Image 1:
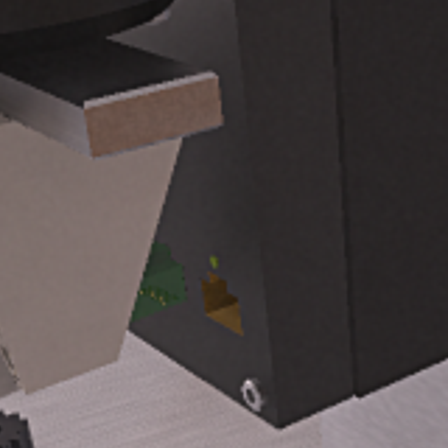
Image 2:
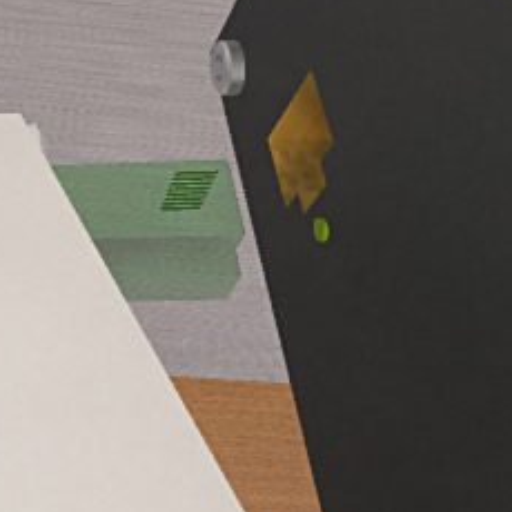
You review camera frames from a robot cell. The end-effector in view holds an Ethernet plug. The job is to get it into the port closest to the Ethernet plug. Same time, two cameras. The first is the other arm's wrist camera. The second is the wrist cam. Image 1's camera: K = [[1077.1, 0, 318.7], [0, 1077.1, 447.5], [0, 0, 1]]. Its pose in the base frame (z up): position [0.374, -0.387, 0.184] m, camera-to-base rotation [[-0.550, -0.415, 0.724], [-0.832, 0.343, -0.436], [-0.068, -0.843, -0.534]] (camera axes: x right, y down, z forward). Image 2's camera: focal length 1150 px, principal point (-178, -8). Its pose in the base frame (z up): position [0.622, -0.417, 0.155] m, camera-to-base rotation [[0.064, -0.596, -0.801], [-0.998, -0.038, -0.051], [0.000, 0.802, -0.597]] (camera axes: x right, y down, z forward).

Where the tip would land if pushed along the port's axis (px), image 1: (210, 257)

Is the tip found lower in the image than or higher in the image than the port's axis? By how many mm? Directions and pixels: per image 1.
Higher, 8.7 mm

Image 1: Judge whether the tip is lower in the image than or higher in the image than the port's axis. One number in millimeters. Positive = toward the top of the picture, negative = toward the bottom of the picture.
+8.7
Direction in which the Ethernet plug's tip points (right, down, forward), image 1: [0.75, -0.39, 0.53]

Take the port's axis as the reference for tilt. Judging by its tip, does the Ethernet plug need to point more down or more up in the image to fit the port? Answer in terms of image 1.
down

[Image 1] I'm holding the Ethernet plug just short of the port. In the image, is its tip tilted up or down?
Up
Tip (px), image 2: (222, 225)
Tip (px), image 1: (166, 272)
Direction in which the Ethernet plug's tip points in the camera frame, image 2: [1.00, -0.04, -0.05]
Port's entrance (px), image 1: (221, 306)

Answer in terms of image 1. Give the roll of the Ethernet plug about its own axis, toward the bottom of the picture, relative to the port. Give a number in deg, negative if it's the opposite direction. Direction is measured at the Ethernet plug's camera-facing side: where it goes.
+1.3
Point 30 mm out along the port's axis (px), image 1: (69, 361)
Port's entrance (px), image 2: (298, 140)

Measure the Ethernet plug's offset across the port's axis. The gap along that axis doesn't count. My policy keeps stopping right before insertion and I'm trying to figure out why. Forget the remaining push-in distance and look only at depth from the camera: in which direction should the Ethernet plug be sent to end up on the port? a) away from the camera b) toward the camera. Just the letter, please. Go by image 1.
a

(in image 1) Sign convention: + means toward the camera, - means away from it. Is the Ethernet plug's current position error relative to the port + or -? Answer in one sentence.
The error is +.
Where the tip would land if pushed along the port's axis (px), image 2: (330, 225)
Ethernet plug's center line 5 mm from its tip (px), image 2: (162, 227)

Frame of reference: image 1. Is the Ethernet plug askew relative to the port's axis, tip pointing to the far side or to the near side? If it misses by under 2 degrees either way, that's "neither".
Far side

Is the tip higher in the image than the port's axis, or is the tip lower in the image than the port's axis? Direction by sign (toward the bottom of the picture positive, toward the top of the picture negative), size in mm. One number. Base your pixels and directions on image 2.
+7.3

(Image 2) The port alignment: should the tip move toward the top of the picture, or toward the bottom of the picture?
Up
